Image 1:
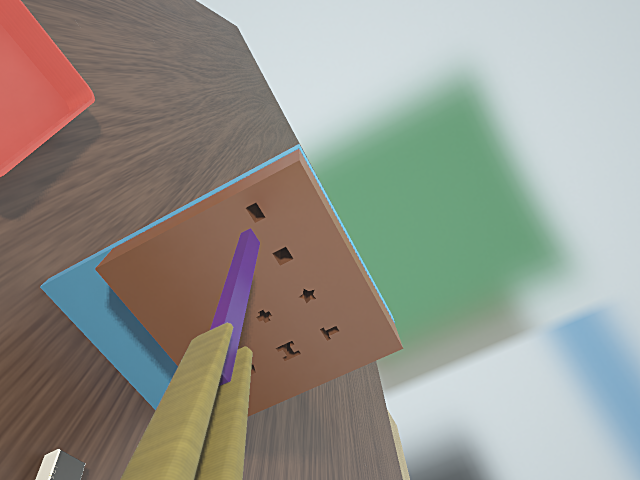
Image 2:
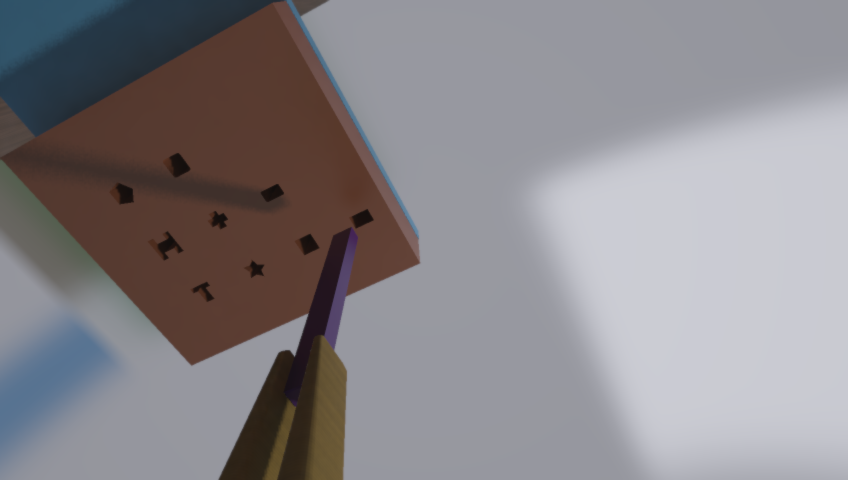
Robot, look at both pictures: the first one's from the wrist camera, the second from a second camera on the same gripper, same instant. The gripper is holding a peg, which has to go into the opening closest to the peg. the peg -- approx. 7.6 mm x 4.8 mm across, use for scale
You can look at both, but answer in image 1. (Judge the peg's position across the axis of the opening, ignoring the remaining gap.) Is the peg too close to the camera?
No.
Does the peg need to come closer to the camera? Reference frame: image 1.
Yes.
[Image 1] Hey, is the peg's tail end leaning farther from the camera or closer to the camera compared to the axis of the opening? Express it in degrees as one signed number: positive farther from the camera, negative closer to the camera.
1
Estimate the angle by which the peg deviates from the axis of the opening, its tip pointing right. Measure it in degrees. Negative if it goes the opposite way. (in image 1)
1
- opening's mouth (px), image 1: (255, 212)
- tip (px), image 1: (250, 237)
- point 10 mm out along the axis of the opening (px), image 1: (253, 221)
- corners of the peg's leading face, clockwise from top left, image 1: (240, 232), (250, 227), (260, 242), (250, 247)
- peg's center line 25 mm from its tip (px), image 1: (243, 266)
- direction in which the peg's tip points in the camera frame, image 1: [-0.03, -0.43, 0.90]
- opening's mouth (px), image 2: (361, 218)
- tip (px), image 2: (345, 235)
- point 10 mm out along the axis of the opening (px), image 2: (359, 229)
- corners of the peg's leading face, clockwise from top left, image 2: (333, 234), (351, 226), (358, 236), (340, 245)
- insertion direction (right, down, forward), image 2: [-0.05, -0.45, 0.89]
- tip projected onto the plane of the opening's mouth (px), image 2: (349, 216)
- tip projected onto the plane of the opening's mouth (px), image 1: (254, 222)
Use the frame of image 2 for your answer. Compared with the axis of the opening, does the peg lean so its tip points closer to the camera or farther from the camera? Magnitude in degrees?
1 degree farther
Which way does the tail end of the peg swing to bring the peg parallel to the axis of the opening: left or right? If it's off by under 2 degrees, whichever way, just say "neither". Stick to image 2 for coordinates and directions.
neither
